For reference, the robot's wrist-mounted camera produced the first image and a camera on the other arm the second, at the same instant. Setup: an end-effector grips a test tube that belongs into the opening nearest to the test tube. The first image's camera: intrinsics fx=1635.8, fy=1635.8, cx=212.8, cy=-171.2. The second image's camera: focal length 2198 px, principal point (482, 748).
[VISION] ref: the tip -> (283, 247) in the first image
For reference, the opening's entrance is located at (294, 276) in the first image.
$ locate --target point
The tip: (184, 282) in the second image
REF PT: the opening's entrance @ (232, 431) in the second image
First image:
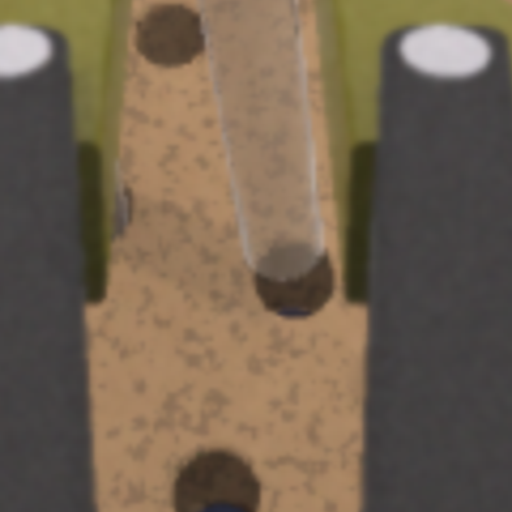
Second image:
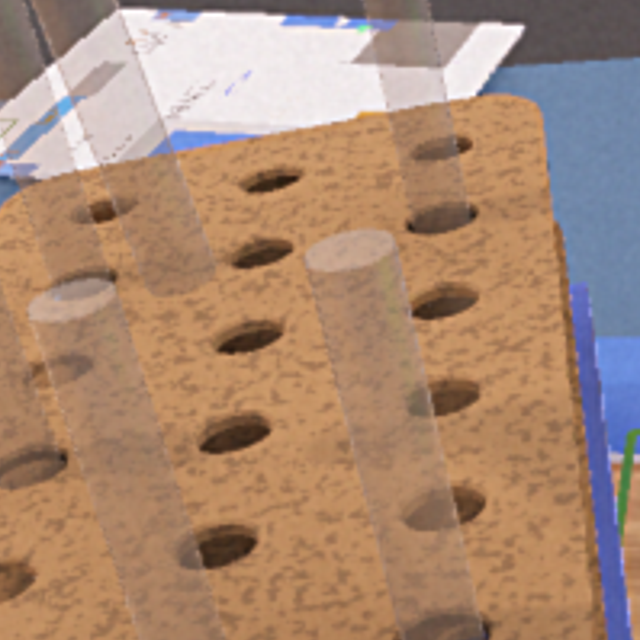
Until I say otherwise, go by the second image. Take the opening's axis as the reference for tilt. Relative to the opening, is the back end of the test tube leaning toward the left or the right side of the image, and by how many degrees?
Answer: Toward the left side, 5 degrees

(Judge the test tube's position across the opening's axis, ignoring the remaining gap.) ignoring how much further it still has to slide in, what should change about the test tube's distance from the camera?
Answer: make it farther

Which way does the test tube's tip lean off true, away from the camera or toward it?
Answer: Toward

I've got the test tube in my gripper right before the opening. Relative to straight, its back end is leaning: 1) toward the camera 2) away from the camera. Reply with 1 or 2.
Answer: 2
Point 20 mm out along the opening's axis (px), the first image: (296, 206)
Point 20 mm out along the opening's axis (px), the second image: (193, 294)
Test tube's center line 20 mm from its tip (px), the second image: (124, 128)
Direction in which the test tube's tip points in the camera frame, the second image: [0.28, 0.79, 0.55]
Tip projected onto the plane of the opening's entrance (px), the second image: (235, 458)
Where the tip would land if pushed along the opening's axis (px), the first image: (282, 333)
